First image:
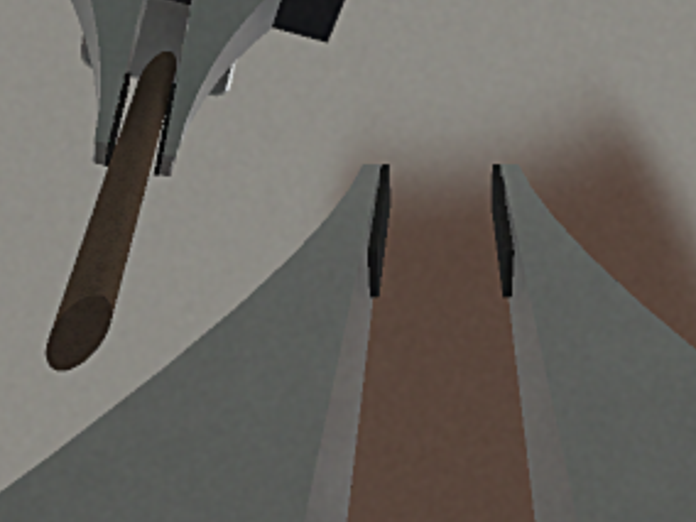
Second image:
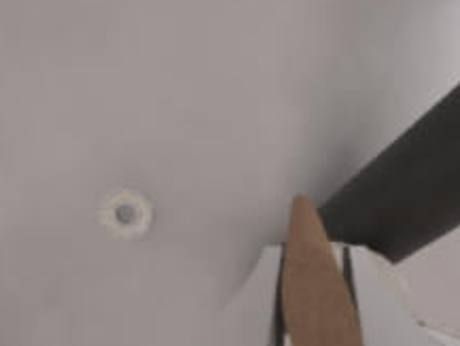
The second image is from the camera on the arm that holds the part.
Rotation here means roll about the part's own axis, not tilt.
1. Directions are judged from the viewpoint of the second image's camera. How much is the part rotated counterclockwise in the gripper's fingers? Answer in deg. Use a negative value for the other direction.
14
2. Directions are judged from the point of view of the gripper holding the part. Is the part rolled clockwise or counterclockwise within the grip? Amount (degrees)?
counterclockwise, 14°
